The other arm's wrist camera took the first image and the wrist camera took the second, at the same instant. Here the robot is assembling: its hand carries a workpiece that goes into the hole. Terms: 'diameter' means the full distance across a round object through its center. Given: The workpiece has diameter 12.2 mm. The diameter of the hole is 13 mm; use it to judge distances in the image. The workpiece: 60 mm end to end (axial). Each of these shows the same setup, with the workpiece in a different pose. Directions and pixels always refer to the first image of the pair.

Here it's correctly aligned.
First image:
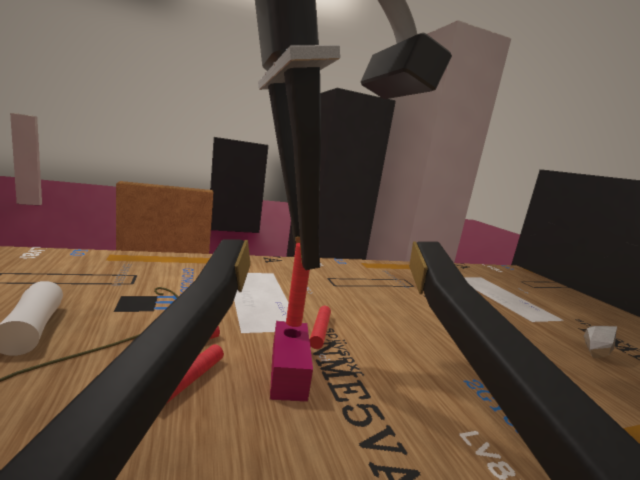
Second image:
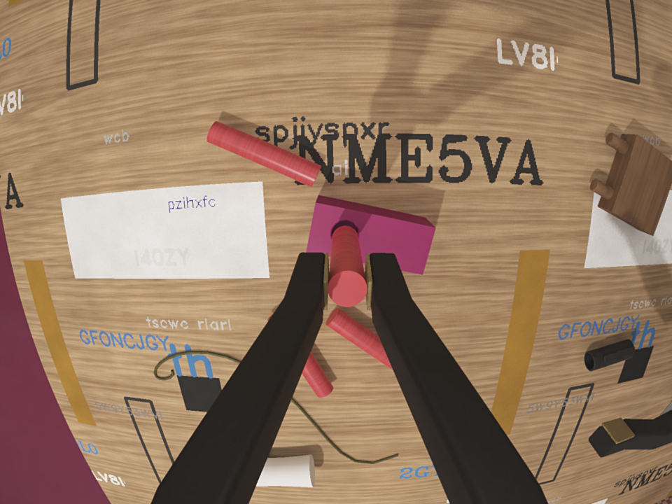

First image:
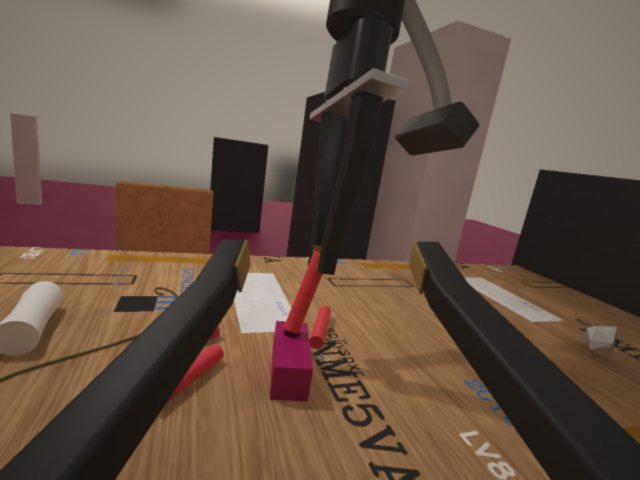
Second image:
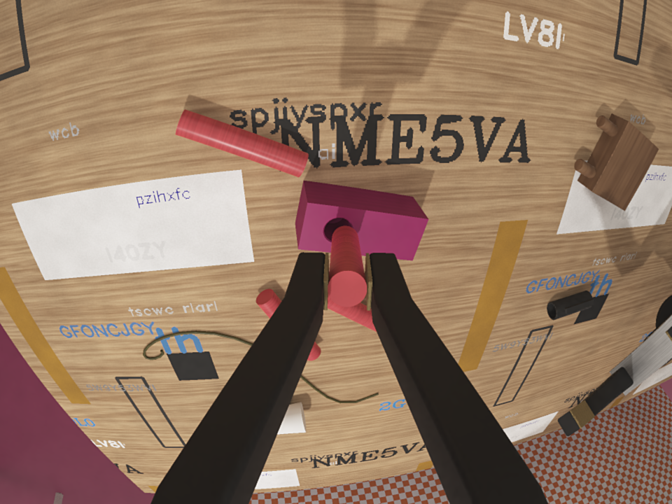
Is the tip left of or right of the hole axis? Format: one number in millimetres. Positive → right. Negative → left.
-1.2

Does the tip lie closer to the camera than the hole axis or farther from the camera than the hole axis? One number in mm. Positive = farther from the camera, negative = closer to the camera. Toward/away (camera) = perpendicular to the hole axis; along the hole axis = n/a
-3.1

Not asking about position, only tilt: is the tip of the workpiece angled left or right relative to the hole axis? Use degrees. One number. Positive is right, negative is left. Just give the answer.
-14
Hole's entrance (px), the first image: (292, 332)

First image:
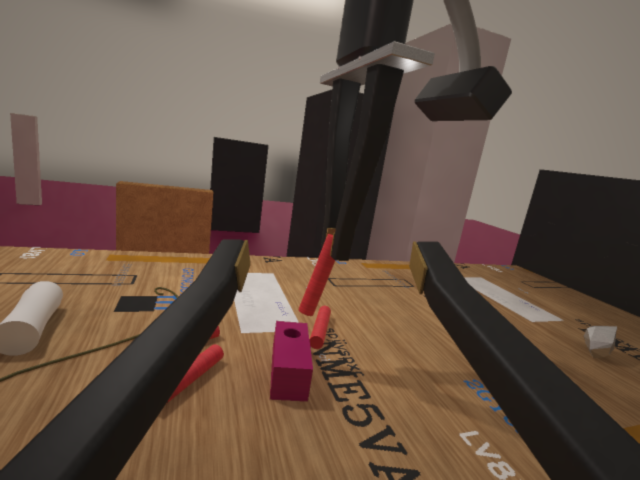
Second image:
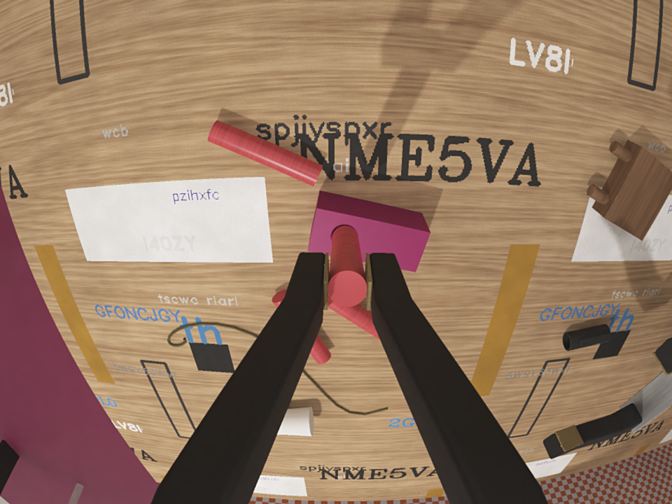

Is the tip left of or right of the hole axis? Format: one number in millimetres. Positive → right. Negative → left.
+7.7

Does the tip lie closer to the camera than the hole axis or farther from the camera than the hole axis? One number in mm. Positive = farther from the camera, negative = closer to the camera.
+2.3

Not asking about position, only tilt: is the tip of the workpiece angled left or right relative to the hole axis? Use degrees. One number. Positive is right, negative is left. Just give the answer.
-13
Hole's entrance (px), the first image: (292, 332)

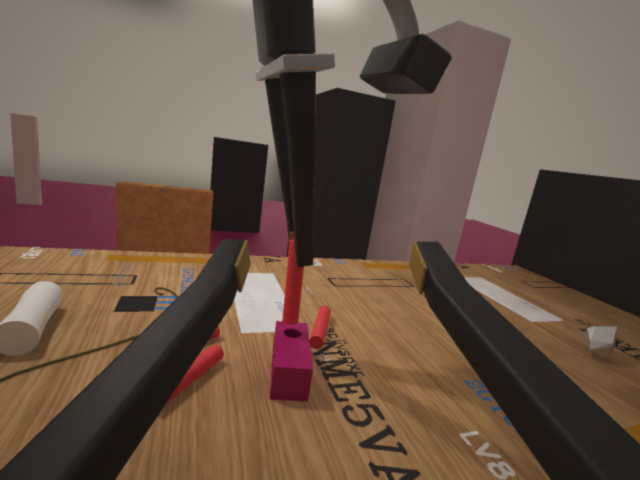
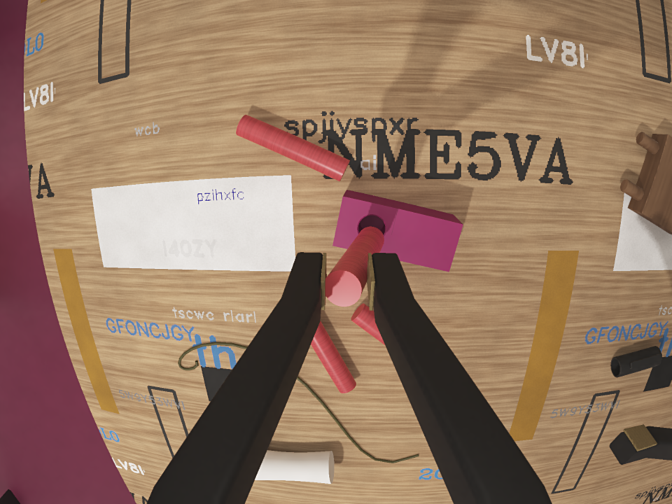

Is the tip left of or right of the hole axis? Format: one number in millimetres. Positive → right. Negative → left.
-2.8

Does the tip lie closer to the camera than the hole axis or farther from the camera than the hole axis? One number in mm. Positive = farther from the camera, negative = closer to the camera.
-0.6

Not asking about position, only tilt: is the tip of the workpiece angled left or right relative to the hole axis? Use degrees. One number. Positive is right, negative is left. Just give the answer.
+2
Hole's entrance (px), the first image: (292, 332)

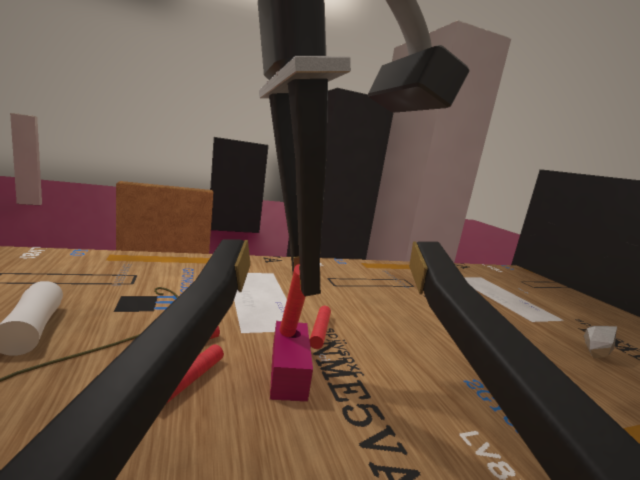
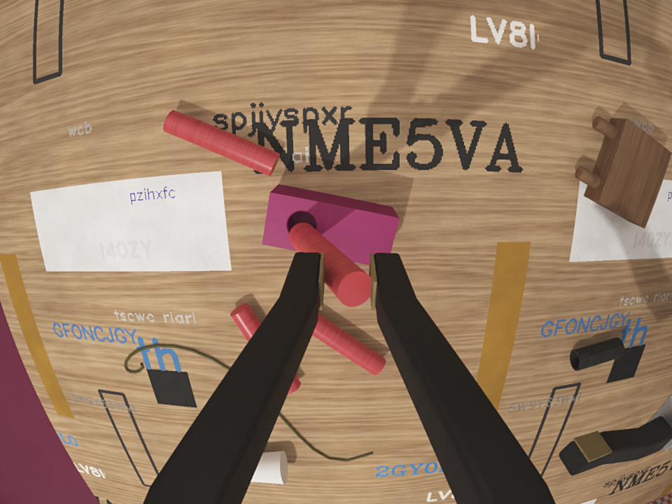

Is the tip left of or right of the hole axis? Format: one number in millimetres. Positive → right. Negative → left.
-3.9

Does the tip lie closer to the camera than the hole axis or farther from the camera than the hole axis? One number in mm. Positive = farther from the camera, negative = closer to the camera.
-1.4

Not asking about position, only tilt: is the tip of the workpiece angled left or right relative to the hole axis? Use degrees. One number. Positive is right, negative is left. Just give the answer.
-5
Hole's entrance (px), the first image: (292, 332)

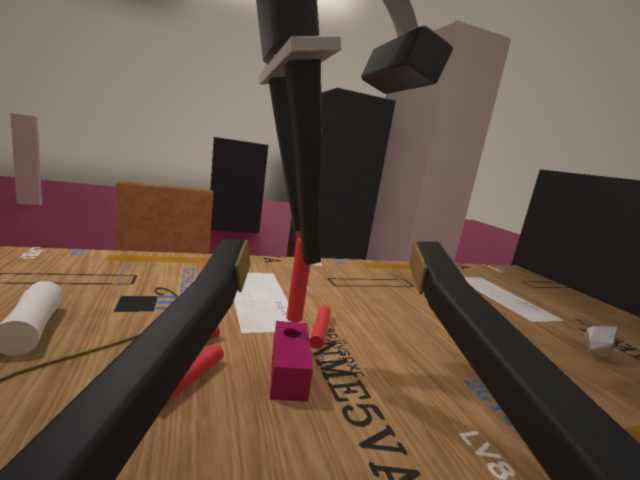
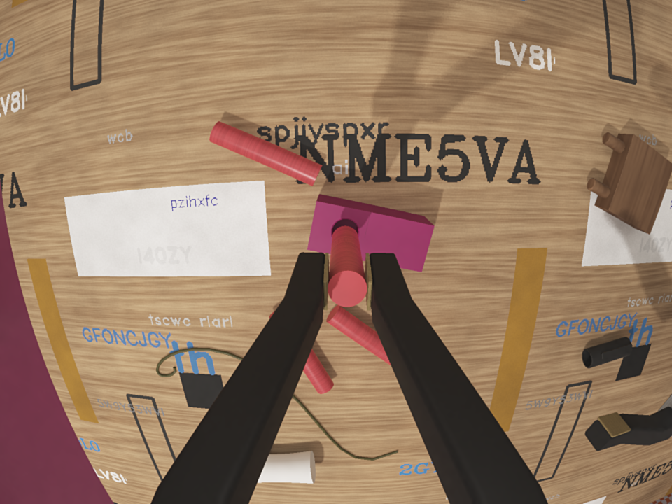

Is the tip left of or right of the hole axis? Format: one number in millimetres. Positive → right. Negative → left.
-0.2

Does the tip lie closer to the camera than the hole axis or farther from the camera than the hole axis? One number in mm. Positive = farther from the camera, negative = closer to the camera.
+0.1

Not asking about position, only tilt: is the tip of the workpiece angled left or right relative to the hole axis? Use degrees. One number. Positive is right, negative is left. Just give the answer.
0
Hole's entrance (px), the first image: (292, 332)
